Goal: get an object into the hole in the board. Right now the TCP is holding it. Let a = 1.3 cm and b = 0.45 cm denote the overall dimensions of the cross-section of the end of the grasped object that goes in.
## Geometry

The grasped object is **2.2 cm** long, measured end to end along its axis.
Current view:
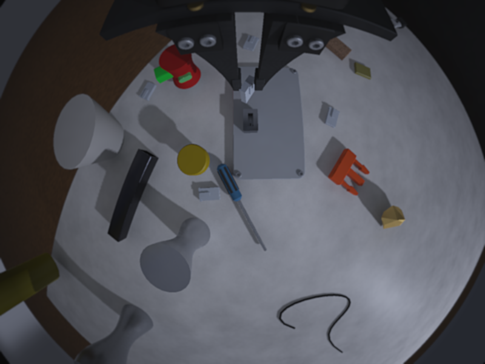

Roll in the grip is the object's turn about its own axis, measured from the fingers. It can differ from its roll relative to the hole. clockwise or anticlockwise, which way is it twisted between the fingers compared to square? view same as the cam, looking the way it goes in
clockwise
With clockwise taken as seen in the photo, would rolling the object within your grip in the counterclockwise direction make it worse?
No
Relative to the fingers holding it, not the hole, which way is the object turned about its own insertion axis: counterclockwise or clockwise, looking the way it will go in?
Clockwise
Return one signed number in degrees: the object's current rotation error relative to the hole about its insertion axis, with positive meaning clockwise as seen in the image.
31
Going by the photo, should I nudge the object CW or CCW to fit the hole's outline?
Nudge it 31° CCW.
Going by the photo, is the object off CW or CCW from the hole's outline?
It's off 31° CW.
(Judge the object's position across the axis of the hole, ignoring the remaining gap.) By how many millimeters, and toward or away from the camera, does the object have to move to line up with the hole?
9 mm toward the camera.
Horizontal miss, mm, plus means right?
-4 mm
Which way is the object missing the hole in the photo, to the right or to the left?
It's missing it to the left.
